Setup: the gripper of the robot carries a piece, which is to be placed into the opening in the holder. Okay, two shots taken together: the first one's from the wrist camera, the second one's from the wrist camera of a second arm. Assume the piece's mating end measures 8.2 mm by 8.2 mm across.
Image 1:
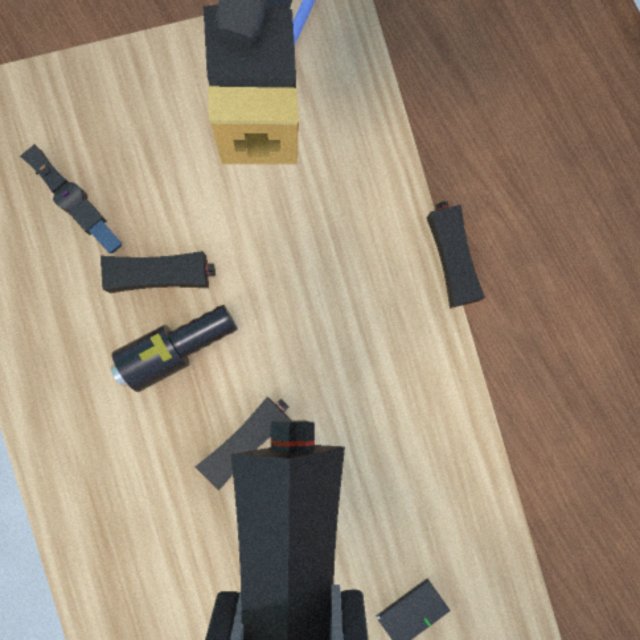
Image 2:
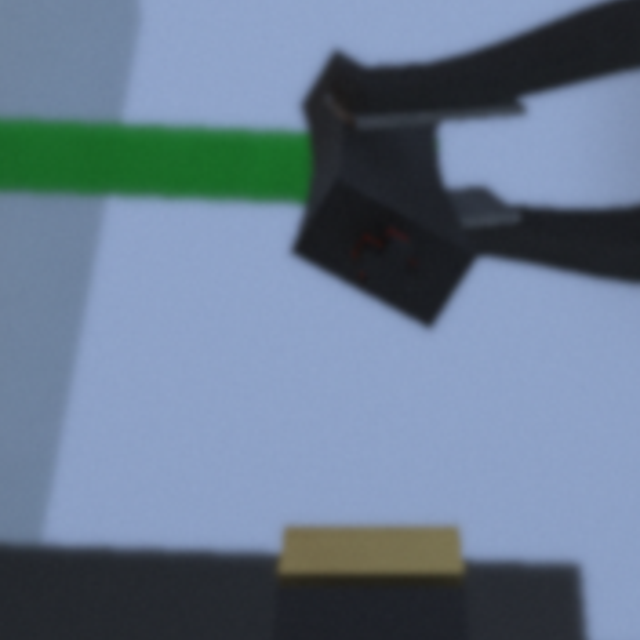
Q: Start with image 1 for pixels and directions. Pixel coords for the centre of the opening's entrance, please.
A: (257,145)

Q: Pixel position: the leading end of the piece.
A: (292,421)

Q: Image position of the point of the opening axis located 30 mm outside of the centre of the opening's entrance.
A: (265,290)

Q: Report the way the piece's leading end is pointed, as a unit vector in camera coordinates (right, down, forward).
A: [0.02, -1.00, -0.01]

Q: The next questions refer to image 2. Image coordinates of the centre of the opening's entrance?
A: (371,596)

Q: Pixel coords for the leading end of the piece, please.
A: (385,273)

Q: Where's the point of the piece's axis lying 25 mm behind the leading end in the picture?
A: (379,204)

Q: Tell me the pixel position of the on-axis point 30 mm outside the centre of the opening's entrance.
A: (373,415)

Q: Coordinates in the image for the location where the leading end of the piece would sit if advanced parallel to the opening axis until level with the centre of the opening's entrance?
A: (387,561)

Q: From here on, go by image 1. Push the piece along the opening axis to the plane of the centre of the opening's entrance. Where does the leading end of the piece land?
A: (277,142)

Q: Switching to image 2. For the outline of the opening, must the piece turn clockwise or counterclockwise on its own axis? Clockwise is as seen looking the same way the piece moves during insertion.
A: clockwise

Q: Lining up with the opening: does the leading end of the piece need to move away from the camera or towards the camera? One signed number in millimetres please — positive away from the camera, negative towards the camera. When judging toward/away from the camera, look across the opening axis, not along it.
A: 4

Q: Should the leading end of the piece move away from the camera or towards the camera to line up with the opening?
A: away

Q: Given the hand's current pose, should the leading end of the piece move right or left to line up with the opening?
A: left

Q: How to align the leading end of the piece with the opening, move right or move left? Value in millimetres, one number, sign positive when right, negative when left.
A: -1

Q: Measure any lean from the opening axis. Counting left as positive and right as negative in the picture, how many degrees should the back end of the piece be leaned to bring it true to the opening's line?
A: -2°

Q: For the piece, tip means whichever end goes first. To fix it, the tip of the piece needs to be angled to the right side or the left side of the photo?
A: It needs to be angled to the left side.

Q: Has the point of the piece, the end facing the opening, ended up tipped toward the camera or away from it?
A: Toward the camera

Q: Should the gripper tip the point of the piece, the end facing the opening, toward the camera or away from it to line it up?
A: Away from it

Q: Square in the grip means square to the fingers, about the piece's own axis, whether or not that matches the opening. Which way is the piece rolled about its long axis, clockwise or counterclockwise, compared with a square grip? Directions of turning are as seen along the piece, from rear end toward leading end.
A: counterclockwise
